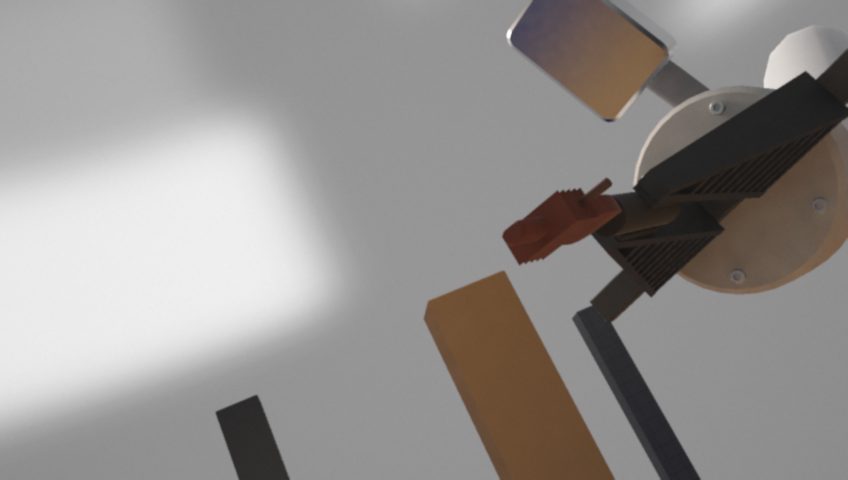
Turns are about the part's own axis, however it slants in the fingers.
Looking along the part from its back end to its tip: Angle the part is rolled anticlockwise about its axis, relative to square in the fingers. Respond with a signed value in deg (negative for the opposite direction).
9
